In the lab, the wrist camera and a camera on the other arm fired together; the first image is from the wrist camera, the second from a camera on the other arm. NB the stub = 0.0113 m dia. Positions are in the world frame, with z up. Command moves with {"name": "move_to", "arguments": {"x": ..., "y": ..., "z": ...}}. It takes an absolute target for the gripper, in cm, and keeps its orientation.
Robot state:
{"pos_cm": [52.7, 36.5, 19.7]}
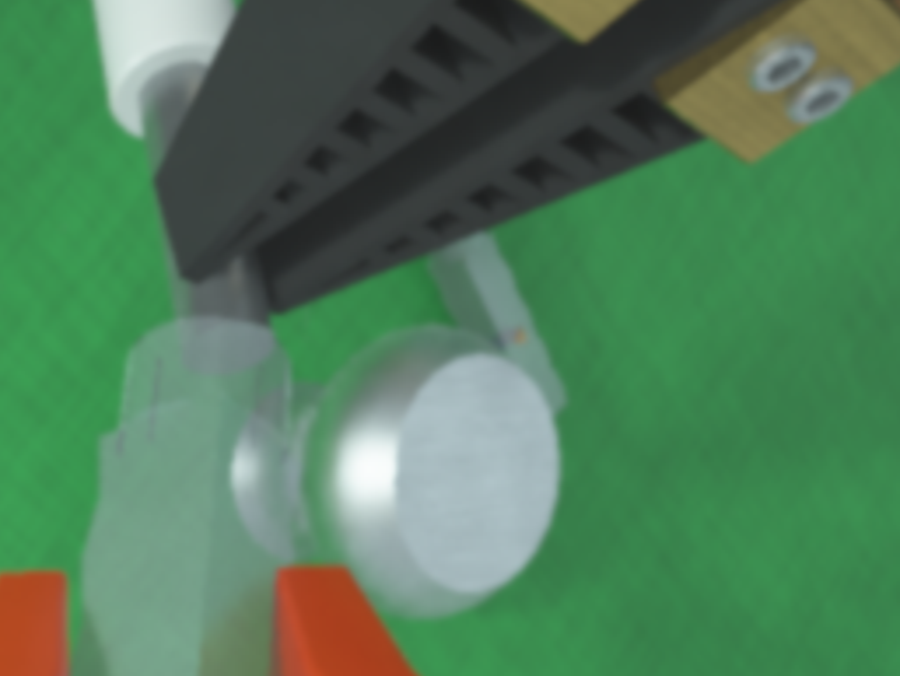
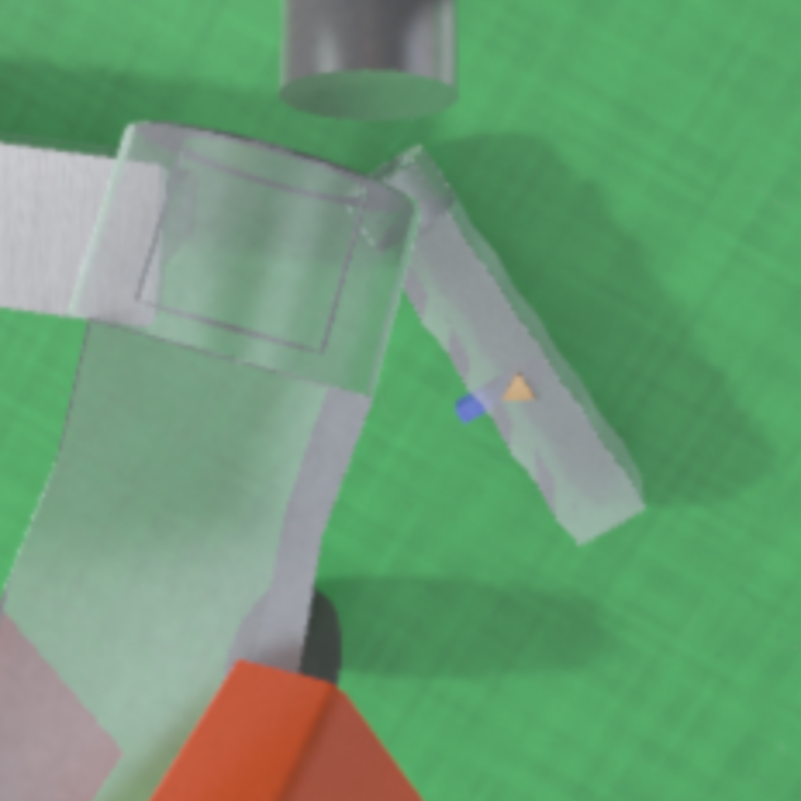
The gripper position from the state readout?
[52.7, 36.5, 19.7]
